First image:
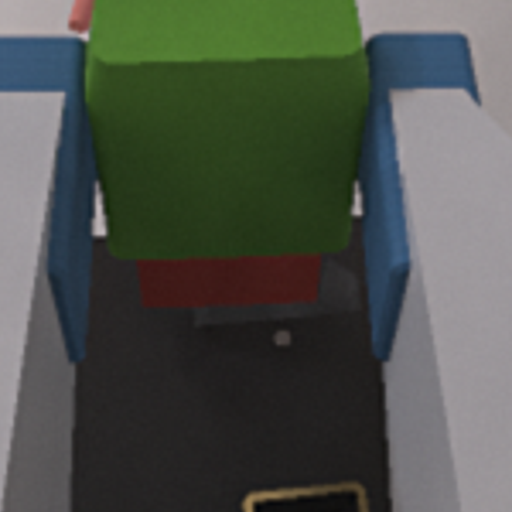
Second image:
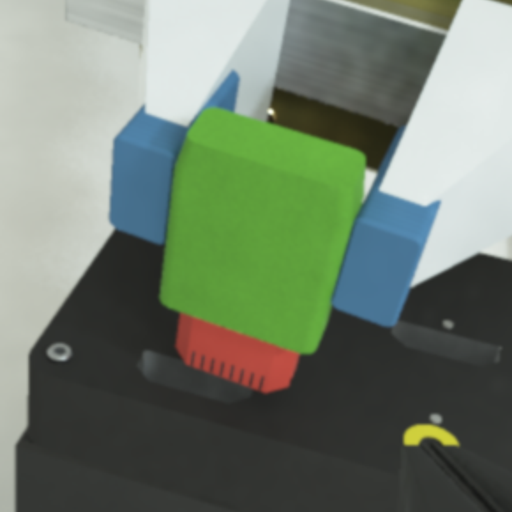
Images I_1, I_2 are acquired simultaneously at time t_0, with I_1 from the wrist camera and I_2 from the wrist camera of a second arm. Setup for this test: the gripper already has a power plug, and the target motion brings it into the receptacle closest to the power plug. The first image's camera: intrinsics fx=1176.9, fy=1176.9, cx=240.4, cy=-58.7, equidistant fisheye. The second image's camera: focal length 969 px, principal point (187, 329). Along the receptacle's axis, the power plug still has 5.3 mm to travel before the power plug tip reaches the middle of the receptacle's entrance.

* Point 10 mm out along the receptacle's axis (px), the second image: (200, 335)
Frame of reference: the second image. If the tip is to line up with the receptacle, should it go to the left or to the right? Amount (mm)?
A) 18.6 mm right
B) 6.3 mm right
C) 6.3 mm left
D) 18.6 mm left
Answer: C
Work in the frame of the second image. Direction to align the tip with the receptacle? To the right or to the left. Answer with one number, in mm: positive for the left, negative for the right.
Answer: +6.3
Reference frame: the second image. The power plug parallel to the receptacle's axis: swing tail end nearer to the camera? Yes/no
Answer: No
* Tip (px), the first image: (228, 279)
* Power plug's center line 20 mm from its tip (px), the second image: (249, 281)
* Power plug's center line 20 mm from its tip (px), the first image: (227, 185)
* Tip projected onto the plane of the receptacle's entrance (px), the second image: (228, 386)
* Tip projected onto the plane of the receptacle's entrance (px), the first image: (226, 296)
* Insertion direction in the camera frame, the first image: [-0.05, 0.65, 0.76]
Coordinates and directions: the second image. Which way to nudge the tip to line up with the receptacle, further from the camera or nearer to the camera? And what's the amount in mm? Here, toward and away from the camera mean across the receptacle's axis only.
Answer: Further, 0.7 mm
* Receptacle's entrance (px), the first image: (275, 290)
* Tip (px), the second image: (232, 364)
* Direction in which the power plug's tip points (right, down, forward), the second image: [-0.10, 0.69, 0.72]
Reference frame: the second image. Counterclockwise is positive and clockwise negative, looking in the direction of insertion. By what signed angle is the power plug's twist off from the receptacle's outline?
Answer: -4°
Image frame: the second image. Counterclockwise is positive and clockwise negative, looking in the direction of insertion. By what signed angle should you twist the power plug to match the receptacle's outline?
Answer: +4°
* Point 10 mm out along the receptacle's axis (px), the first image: (282, 257)
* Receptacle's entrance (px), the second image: (194, 378)
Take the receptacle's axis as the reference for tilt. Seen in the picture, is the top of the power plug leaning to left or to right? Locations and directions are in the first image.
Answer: left
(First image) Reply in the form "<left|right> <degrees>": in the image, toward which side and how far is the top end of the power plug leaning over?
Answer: left 4
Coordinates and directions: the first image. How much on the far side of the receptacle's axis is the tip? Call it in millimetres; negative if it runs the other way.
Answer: -1.9
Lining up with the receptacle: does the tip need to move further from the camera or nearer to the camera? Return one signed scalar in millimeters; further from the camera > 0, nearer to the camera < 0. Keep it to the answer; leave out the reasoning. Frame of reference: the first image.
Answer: +1.9
